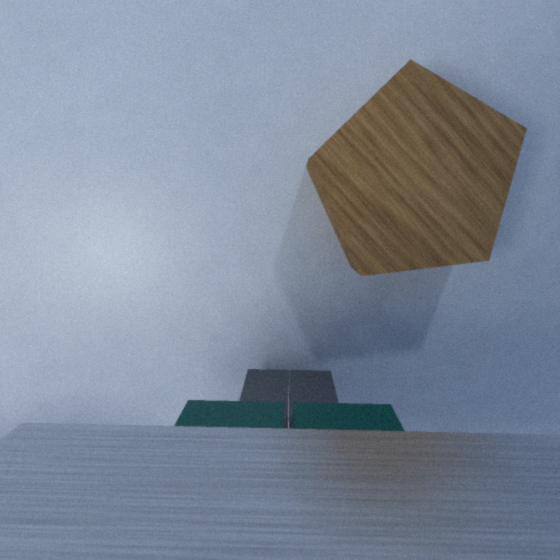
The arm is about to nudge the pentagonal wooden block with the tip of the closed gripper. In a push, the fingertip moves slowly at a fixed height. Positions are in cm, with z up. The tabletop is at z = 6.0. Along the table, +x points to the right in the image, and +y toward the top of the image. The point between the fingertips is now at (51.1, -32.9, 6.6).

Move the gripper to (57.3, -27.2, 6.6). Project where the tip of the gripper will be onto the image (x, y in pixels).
(493, 214)

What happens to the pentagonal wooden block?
It slides, and turns counterclockwise by about 25° (seen from above).
